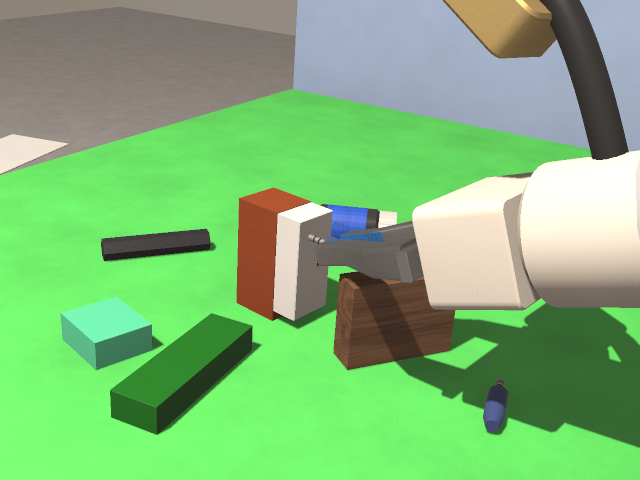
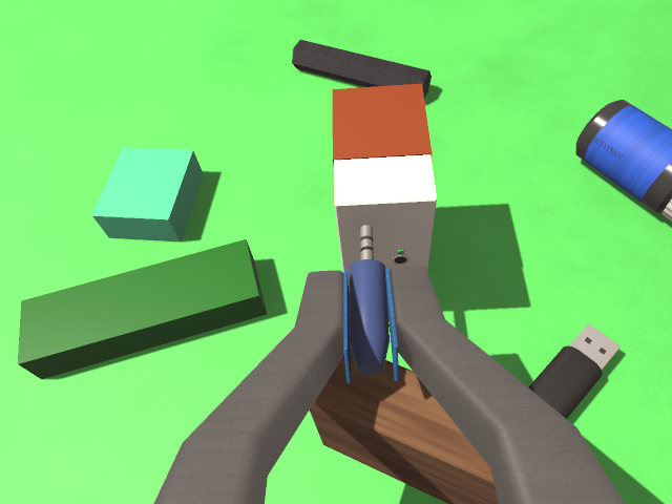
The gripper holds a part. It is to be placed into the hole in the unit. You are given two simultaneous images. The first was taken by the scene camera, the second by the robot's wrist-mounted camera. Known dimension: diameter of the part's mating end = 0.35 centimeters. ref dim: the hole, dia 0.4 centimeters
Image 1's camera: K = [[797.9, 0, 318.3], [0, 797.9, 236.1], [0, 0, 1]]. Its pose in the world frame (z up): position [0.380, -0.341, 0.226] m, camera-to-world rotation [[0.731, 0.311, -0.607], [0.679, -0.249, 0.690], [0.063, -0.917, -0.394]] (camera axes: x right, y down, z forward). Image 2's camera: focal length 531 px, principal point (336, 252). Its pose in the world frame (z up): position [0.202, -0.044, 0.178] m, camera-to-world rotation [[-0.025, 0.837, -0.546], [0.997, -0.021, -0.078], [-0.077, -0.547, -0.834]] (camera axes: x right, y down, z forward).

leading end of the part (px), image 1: (309, 236)
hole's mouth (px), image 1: (319, 262)
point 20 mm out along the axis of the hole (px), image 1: (346, 274)
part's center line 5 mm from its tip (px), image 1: (316, 239)
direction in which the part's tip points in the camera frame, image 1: [-0.74, -0.30, 0.60]
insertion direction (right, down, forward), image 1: [-0.75, -0.30, 0.58]
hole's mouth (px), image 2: (400, 260)
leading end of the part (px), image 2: (366, 227)
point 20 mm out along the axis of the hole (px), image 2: (405, 318)
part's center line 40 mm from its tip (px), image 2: (369, 360)
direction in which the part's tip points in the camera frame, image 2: [0.01, -0.83, 0.55]
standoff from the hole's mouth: 0 mm
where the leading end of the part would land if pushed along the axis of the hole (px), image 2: (366, 226)
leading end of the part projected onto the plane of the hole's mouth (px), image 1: (309, 236)
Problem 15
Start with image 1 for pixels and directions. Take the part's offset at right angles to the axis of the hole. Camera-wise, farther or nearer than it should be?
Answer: Nearer
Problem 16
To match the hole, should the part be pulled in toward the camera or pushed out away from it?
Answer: Pushed out
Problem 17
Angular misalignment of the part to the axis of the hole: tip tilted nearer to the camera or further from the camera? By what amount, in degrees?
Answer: further, 1°
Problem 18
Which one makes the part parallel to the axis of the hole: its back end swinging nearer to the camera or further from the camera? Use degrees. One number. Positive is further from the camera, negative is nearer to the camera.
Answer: 1
